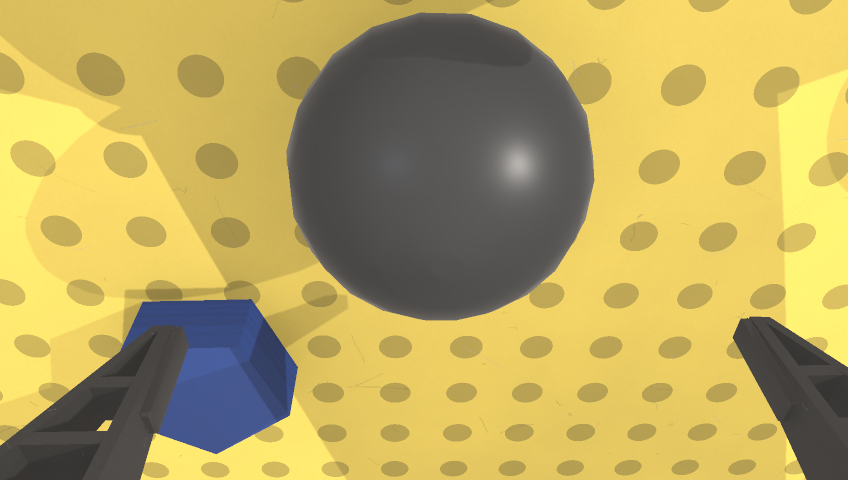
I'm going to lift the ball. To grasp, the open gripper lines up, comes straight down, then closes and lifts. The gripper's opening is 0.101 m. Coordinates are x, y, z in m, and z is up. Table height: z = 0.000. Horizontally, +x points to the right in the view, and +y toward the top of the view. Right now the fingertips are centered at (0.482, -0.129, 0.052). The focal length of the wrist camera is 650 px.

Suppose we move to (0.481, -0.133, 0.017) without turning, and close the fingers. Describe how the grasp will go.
A finger catches its edge, and pushes it aside.

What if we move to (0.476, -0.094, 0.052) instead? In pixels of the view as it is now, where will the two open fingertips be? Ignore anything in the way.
(90, 171) and (761, 165)

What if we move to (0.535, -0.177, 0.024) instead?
(459, 382) and (838, 376)

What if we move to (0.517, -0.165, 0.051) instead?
(385, 445) and (841, 436)

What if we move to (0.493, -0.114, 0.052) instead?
(233, 272) and (824, 264)

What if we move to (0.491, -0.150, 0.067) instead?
(239, 473) and (779, 463)

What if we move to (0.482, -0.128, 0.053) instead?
(183, 336) and (740, 328)

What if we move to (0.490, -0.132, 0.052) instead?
(236, 347) and (773, 339)
